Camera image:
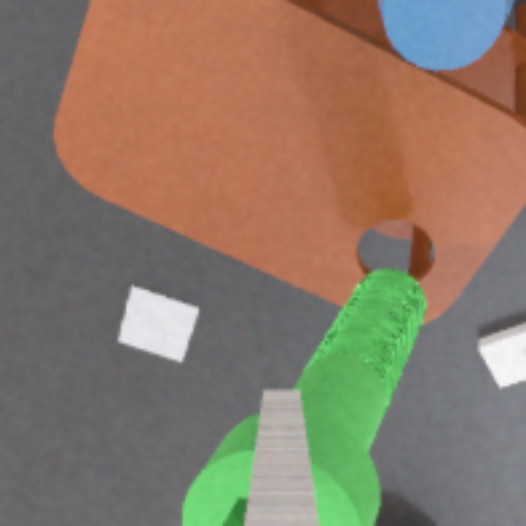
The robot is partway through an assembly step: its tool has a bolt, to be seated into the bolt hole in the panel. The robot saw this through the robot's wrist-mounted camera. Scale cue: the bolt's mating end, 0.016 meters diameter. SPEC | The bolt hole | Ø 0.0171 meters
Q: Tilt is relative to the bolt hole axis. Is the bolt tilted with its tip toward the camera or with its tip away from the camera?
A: It's tilted 20° with its tip away from the camera.
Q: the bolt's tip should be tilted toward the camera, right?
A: yes
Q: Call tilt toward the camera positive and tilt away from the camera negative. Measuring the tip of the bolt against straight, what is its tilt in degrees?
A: -20°
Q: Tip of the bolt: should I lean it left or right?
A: Left.
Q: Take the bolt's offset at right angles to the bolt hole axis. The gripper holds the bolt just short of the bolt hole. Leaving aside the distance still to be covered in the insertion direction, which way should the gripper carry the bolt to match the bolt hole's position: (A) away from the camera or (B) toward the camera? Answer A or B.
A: B
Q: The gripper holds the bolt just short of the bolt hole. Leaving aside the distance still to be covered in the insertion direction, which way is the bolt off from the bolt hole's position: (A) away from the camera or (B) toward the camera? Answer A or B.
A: A
